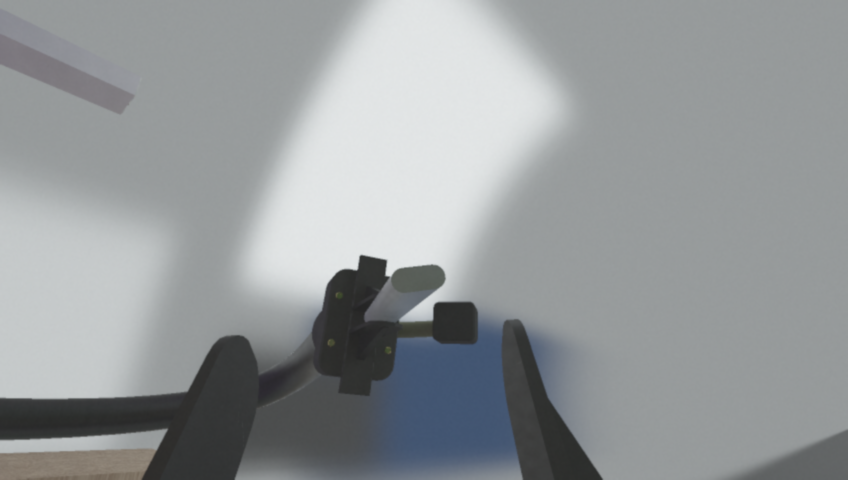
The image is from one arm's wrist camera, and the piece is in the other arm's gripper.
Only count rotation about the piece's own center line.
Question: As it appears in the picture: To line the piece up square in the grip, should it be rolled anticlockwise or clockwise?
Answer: clockwise
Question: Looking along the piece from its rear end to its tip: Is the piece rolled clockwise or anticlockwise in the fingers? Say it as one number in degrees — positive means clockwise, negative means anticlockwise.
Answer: +16
